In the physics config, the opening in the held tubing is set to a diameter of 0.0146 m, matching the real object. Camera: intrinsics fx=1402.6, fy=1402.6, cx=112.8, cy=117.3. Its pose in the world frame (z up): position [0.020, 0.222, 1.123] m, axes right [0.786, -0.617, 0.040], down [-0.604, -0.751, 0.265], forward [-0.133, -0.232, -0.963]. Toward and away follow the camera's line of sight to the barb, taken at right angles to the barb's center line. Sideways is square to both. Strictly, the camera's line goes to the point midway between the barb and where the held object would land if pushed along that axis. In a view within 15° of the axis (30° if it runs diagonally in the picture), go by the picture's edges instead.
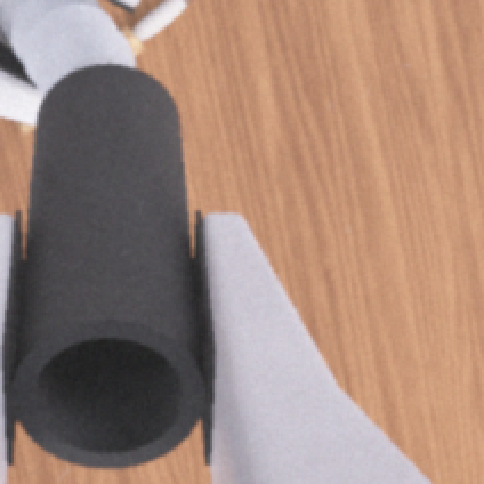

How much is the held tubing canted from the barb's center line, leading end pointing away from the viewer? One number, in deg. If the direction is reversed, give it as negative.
9.5
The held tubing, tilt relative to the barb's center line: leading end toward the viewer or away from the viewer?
away
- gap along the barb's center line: 8.2 mm
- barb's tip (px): (99, 91)
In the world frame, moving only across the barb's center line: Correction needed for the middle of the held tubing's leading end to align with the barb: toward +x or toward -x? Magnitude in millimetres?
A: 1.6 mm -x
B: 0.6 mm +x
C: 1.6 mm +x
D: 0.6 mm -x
C
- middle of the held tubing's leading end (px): (108, 126)
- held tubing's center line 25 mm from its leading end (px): (108, 236)
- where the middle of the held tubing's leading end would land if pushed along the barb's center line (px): (88, 96)
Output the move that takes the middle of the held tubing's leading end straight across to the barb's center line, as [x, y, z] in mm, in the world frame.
[1.6, -0.3, -0.2]
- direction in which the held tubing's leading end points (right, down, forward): [0.00, -0.50, 0.87]
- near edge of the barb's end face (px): (80, 62)
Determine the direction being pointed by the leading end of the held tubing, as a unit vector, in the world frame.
[0.18, 0.17, -0.97]
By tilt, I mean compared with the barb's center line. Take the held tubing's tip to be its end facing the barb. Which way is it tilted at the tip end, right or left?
right
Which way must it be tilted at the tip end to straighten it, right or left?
left
